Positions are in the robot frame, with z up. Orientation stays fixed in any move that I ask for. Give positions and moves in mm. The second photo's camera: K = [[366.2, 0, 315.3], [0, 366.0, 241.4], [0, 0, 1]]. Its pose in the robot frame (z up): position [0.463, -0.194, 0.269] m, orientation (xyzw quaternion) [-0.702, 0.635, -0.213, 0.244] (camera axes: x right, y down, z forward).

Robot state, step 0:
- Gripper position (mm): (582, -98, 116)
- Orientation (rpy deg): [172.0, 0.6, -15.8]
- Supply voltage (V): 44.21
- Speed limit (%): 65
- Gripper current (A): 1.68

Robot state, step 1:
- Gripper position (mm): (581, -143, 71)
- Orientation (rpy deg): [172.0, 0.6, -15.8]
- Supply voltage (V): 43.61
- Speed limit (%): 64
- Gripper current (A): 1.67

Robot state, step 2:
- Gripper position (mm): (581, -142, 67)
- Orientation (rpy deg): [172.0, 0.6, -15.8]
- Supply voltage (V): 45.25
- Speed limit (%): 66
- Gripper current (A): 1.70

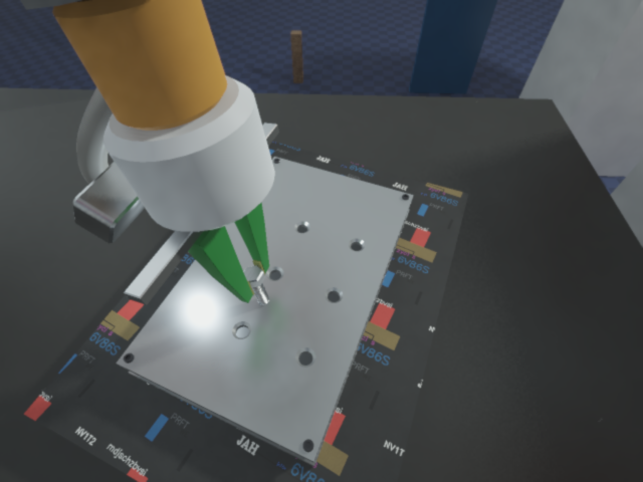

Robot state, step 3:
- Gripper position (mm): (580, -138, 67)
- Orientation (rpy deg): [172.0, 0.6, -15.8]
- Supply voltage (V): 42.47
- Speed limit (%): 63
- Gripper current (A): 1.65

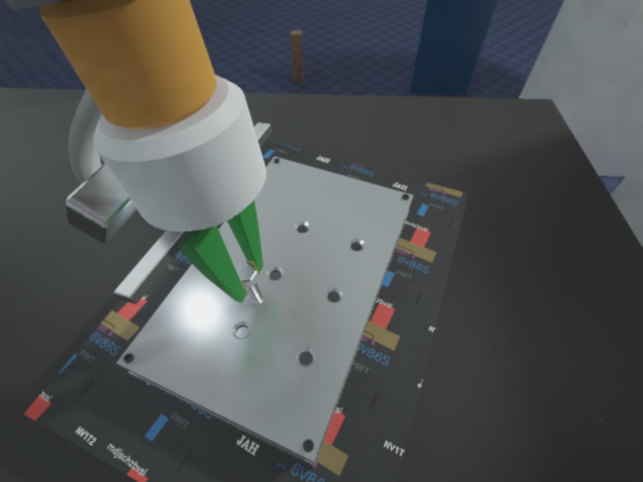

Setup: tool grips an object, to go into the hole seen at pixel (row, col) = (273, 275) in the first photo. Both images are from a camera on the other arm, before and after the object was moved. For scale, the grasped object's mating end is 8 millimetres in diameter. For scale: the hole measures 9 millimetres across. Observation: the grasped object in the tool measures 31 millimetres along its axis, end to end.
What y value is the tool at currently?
-138
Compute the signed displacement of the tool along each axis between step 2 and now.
(-1, 4, 0)
